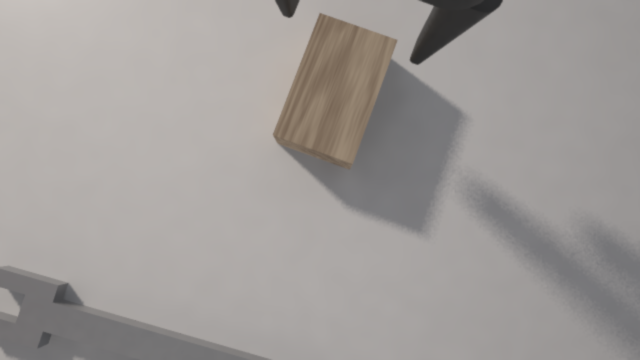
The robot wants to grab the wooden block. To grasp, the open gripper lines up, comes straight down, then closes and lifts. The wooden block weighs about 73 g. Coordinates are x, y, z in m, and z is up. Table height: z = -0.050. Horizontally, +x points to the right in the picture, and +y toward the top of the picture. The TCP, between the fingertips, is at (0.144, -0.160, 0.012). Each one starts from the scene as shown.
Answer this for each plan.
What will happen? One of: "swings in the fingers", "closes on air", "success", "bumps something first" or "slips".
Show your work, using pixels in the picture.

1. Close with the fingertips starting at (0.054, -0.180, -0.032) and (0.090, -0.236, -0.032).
Open fingertips: (210, 89) and (263, 177)
Their height above the table: 0.018 m
Way in: clear.
Between the pads: nothing. They close 0.010 m to the side of it.
Answer: closes on air

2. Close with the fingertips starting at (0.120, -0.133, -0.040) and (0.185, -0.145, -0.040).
Open fingertips: (312, 25) and (410, 42)
Their height above the table: 0.010 m
Way in: clear.
The fingers overlap it by 0.018 m from their tips.
They meet a corner or a slope.
That's too steep for friction to hold.
Answer: slips

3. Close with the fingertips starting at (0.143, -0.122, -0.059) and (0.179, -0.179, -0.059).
Open fingertips: (345, 23) and (396, 100)
Their height above the table: -0.009 m
Way in: a finger hits the table at (391, 101).
Answer: bumps something first
